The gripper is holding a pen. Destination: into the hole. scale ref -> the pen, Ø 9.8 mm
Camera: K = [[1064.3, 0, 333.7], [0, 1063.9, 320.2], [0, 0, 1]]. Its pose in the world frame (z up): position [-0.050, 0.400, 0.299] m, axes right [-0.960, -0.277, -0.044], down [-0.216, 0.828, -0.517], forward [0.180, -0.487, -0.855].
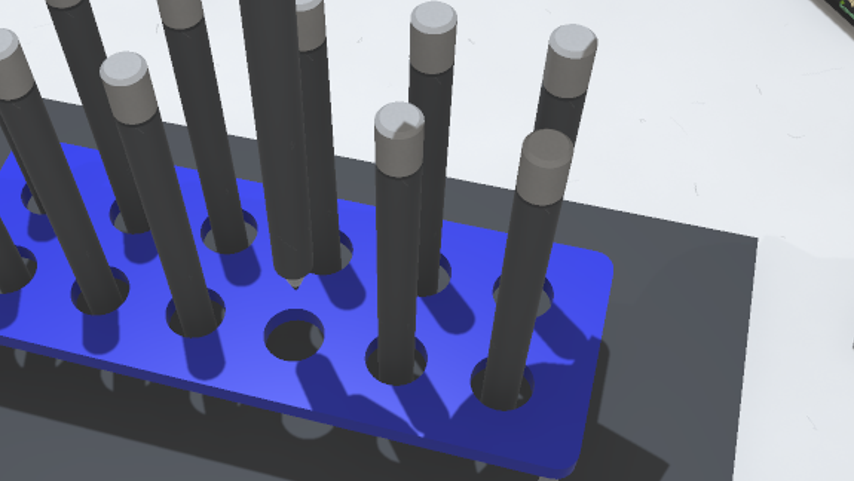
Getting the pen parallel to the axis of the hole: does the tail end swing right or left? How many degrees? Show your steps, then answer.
Bottom at (295, 288)
50 mm back along its center line: (283, 165)
If it were straight, that would be at (278, 160)
The difference has a component of 4.5 px right
At about 4.72 px/mm, that's 4.5 / 4.72 = 1.0 mm
Its tail end leans asin(1.0 / 50) = 1° that way, so its bottom points left
=> left, 1 degree
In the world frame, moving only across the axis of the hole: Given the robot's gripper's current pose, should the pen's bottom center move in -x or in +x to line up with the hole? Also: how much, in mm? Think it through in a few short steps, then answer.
Move right ≈ -2.2 mm, along [-0.91, -0.41, 0.00]
Move away from the camera ≈ 3.8 mm, along [0.41, -0.91, 0.00]
x: -2.2 × -0.91 + 3.8 × 0.41 = 3.6 mm
=> +x, 3.6 mm
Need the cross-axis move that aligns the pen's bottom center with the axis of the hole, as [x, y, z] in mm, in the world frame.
[3.6, -2.5, 0.0]
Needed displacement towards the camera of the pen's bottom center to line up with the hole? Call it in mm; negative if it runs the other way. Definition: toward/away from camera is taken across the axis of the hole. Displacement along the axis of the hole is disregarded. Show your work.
Bottom at (295, 288), hole at (294, 334)
Gap along the axis ≈ 28.8 mm
Pushed straight in, it lands at (303, 345)
Its miss has a component of 11.8 px towards the camera
Scale that way ≈ 3.12 px/mm
Offset = 11.8 / 3.12 = 3.8 mm
=> -3.8
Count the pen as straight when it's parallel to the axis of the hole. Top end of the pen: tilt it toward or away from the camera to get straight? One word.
away
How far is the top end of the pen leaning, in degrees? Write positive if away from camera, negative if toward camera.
-2°
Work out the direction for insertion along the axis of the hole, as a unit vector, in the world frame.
[0.00, 0.00, -1.00]
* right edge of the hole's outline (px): (324, 330)
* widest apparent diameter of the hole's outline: 62 px
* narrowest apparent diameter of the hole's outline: 52 px
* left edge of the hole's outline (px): (263, 338)
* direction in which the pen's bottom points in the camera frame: [0.02, 0.49, 0.87]
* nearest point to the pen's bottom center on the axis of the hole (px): (285, 277)
